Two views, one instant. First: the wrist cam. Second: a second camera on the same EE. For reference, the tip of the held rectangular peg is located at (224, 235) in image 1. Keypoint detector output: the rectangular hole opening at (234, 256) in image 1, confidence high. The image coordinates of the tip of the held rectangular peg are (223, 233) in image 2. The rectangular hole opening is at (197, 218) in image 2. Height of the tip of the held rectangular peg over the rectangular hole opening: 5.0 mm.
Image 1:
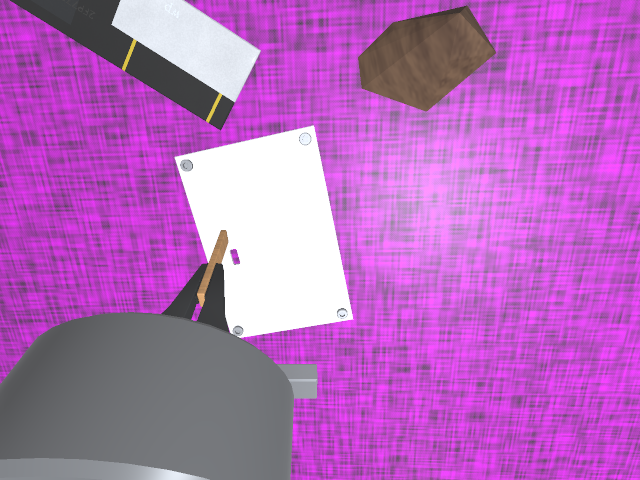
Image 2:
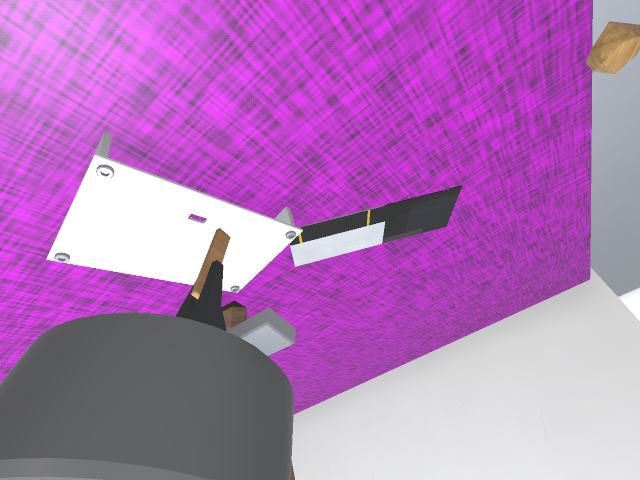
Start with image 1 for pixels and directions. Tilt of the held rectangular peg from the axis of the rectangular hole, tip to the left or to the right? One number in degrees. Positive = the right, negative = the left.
-2
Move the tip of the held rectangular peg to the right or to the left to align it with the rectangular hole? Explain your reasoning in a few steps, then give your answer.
Tip at (224, 235), rectangular hole at (234, 256)
Gap along the axis ≈ 5.0 mm
Pushed straight in, it lands at (227, 233)
Its miss has a component of 5.6 px to the left
Scale that way ≈ 1.8 px/mm
Offset = 5.6 / 1.8 = 3.1 mm
Answer: right
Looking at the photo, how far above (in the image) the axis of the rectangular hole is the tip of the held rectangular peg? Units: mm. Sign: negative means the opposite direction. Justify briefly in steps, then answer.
Tip at (224, 235), rectangular hole at (234, 256)
Gap along the axis ≈ 5.0 mm
Pushed straight in, it lands at (227, 233)
Its miss has a component of 23.9 px toward the top of the picture
Scale that way ≈ 1.73 px/mm
Offset = 23.9 / 1.73 = 13.8 mm
Answer: 13.8
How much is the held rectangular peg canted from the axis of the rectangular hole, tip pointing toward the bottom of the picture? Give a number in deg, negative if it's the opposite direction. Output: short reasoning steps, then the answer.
Tip at (224, 235)
30 mm back along its center line: (210, 275)
If it were straight, that would be at (204, 255)
The difference has a component of 21.9 px toward the bottom of the picture
At about 2.08 px/mm, that's 21.9 / 2.08 = 10.5 mm
Its rear end leans asin(10.5 / 30) = 20° that way, so its tip points toward the top of the picture
Answer: -20
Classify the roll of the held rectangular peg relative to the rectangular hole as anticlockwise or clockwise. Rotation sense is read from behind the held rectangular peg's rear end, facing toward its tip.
clockwise
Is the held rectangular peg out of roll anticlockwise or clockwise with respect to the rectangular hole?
clockwise
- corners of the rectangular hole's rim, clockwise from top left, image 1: (228, 249), (236, 248), (240, 263), (233, 265)
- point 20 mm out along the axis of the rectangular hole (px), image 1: (224, 270)
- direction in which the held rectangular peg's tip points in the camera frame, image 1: [0.00, -0.60, 0.80]
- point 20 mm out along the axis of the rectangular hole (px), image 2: (199, 249)
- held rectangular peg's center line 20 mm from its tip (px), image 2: (214, 258)
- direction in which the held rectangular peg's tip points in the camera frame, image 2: [0.00, -0.60, 0.80]
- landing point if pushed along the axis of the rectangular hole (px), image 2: (222, 226)
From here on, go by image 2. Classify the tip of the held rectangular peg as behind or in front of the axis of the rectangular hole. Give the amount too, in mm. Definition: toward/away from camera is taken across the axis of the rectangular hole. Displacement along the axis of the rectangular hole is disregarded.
behind, 7.3 mm
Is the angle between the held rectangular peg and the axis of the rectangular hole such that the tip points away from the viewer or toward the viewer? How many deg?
away, 13°
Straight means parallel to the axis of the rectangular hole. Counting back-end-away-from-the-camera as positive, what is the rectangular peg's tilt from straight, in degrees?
-13 degrees
